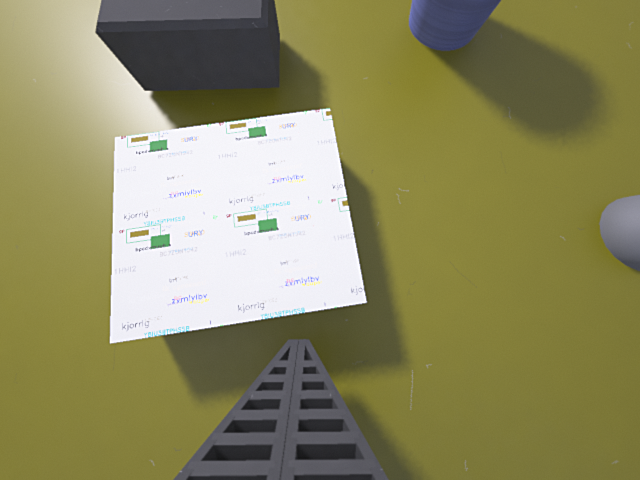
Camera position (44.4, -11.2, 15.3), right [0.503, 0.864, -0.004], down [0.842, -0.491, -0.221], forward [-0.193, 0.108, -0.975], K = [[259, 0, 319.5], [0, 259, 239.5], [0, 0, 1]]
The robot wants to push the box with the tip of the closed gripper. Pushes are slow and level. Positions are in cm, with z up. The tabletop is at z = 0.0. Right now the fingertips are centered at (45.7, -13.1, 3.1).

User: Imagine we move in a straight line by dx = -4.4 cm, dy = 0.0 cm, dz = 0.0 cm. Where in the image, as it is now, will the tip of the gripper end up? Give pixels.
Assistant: (254, 261)

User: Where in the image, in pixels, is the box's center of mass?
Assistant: (242, 224)

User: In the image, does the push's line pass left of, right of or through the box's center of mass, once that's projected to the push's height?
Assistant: Through it

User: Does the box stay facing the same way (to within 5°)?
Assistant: Yes.

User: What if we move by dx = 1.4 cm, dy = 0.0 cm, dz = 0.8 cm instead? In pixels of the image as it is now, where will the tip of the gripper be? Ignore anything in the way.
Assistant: (314, 381)

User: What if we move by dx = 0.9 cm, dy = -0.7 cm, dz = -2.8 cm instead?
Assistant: (299, 359)

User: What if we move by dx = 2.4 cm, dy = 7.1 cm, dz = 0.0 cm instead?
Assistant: (461, 310)
